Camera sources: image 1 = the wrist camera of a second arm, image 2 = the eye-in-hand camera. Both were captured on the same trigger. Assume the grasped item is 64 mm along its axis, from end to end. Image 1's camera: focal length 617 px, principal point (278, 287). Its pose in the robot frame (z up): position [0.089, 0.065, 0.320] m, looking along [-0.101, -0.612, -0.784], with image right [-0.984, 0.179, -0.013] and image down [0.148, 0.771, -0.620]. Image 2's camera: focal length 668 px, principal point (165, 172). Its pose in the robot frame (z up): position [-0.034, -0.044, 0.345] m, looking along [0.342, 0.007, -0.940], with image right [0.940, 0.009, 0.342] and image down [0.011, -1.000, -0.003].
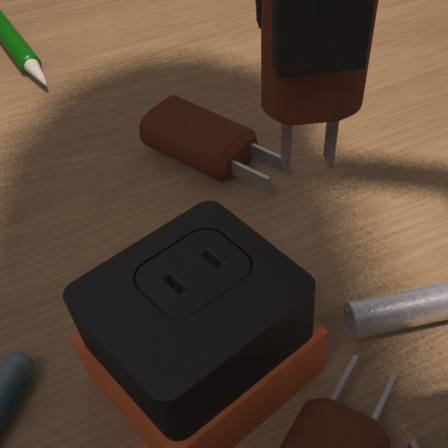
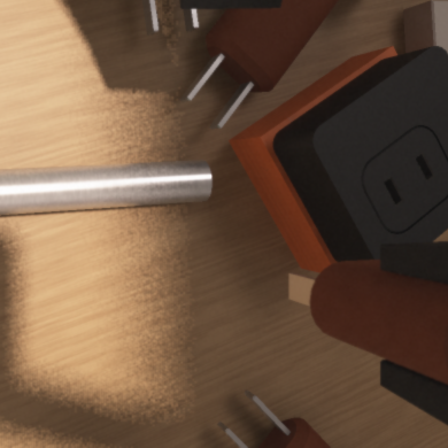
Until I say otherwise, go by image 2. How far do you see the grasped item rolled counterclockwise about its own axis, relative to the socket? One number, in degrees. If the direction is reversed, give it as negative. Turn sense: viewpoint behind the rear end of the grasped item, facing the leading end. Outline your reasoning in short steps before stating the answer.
Across its leading end, its midline runs from (313, 271) to (314, 297)
Matched to the socket, that would run from (307, 273) to (320, 294)
So it's rolled about 32° clockwise
So: -32
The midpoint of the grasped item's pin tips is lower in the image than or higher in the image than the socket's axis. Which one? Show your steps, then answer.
Leading end at (313, 284), socket at (409, 179)
Gap along the axis ≈ 9.0 mm
Pushed straight in, it lands at (295, 279)
Its miss has a component of 112.9 px toward the bottom of the picture
Scale that way ≈ 3.71 px/mm
Offset = 112.9 / 3.71 = 30.4 mm
So: lower
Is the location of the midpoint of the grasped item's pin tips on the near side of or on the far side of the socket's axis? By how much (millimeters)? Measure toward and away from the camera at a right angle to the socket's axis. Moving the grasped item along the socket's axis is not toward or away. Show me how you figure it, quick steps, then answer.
Image 2: leading end at (313, 284), socket at (409, 179)
Image 1: leading end at (306, 164), socket at (193, 270)
Let g be the gap along the axis, d the offset away from image 2's camera, and s the offset downward in image 2
s ≈ 30.4 mm
In image 2 it looks -22.1 mm out along the axis: 0.64 g + 0.76 d - 0.09 s = -22.1
In image 1 it looks 37.6 mm across the axis (right is positive): -0.99 d + 0.17 s = 37.6
Solving: g = 8.6 mm, d = -32.8 mm
So: near side, 32.8 mm
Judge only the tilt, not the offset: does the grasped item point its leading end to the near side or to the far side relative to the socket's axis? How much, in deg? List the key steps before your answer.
If it were straight, the grasped item would be seen about 34° from end-on
It's seen about 31° from end-on
Its rear end leans 34 - 31 = 3° to the near side, so its leading end points to the far side
So: far side, 3°
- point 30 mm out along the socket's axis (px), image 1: (177, 186)
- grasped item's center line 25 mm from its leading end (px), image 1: (312, 88)
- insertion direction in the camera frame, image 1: [0.01, 0.62, 0.78]
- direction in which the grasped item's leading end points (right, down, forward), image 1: [-0.03, 0.62, 0.79]
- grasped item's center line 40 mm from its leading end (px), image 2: (422, 314)
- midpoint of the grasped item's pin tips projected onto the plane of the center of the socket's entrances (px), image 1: (306, 187)
